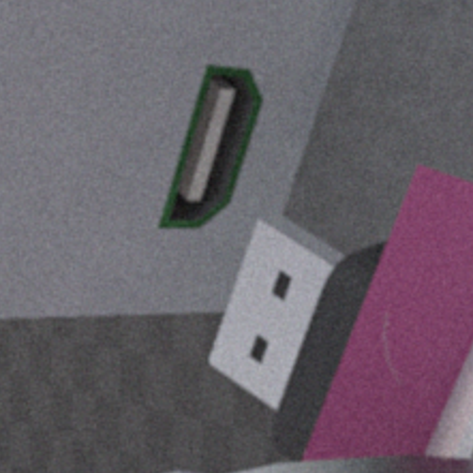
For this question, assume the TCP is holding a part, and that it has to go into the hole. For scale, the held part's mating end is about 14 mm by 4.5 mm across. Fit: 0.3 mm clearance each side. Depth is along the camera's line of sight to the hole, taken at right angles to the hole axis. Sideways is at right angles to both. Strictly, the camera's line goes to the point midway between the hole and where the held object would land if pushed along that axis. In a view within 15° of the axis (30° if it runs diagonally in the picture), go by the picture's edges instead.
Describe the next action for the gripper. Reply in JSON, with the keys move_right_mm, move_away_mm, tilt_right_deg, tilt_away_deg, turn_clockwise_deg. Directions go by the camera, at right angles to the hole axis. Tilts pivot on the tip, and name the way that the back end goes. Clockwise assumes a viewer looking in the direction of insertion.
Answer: {"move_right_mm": 5.7, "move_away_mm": -0.9, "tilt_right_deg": -13, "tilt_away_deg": -17, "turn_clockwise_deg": -1}
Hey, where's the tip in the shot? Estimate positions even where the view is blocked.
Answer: x=247, y=285
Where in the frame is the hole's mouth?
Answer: x=214, y=150
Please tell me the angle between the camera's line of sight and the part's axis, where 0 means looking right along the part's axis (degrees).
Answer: 63 degrees
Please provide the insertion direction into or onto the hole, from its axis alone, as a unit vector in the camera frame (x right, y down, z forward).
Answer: [-0.56, -0.56, 0.61]
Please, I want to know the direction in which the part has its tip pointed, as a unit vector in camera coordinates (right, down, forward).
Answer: [-0.79, -0.51, 0.33]
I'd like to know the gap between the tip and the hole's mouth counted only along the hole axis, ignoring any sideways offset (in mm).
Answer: 14.4 mm
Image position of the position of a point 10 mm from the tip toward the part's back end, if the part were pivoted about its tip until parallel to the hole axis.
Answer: x=308, y=354
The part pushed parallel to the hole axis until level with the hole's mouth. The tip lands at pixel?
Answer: x=171, y=198
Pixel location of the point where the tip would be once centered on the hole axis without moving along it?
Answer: x=294, y=233
